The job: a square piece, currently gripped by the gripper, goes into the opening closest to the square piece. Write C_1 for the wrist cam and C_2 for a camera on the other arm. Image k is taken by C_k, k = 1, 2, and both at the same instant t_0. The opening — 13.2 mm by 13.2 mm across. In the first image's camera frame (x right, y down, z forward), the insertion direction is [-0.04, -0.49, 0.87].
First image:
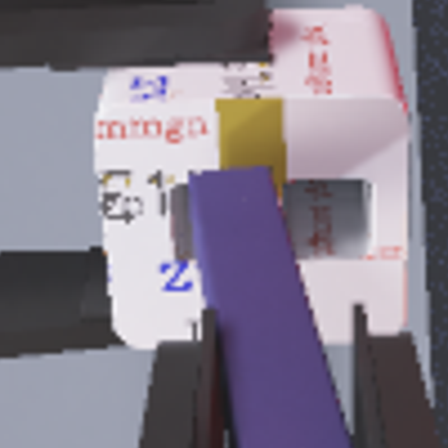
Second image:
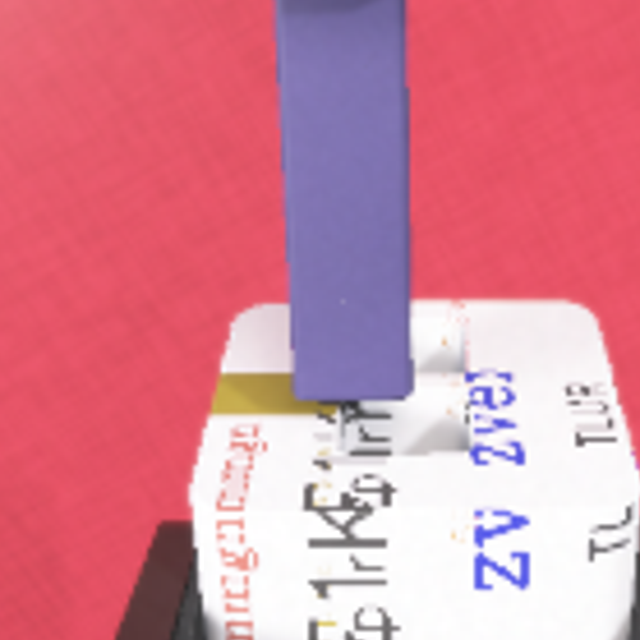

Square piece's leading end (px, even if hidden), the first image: (231,203)
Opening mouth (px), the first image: (217,223)
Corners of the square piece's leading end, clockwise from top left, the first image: (191,173), (266,167), (269,233), (195,240)
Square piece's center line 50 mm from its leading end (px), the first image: (279,412)
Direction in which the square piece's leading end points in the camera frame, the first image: [-0.16, -0.47, 0.87]
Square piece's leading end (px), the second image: (355,380)
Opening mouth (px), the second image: (405,419)
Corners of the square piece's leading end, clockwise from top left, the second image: (306,362), (408,361), (408,399), (298,401)
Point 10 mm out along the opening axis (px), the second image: (404,329)
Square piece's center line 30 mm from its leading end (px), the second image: (345,75)
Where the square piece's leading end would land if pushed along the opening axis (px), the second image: (356,408)
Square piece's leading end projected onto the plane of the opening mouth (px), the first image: (231,193)
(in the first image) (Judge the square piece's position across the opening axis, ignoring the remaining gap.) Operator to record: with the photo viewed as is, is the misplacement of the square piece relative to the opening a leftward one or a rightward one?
Rightward
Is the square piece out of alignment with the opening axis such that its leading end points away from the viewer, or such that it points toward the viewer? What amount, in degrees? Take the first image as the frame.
Away, 1°
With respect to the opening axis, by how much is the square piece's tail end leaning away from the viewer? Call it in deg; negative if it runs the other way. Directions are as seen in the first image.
-1
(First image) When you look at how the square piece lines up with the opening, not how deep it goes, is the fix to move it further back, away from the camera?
Yes
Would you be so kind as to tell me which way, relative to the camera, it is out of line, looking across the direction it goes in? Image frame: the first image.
Toward the camera
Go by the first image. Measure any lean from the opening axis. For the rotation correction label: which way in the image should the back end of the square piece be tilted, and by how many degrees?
Left, 7°
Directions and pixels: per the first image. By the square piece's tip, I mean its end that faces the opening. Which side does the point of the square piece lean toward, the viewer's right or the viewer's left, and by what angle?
The viewer's left, 7°
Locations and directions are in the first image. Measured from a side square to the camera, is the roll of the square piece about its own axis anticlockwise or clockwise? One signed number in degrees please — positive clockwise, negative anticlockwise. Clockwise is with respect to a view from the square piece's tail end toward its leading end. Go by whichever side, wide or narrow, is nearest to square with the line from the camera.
9
